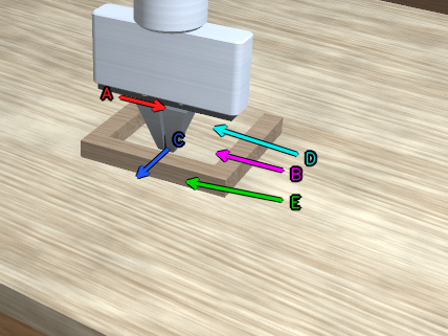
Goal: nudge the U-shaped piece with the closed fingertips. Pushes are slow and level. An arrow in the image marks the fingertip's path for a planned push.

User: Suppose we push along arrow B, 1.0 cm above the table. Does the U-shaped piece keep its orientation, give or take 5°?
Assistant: Yes

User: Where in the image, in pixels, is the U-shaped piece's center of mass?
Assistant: (176, 144)

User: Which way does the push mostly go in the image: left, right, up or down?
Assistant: left

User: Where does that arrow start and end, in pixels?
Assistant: From (281, 170) to (218, 153)
